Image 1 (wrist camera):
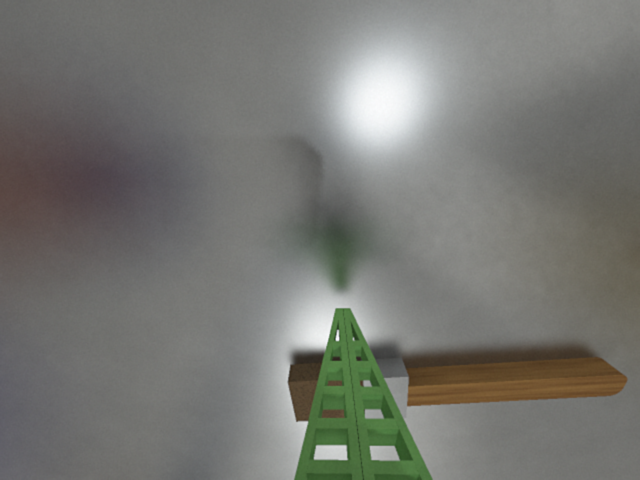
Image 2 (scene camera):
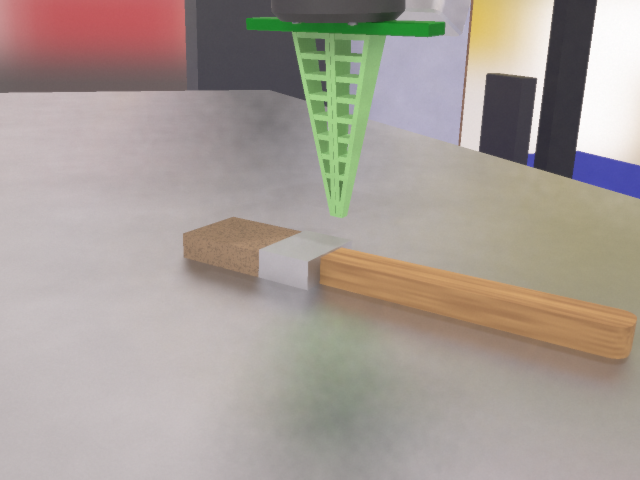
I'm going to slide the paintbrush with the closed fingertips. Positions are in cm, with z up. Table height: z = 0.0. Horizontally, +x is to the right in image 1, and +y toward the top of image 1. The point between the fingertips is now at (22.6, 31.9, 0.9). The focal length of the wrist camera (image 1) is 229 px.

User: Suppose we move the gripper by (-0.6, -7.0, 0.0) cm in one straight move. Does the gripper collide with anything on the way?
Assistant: Yes.
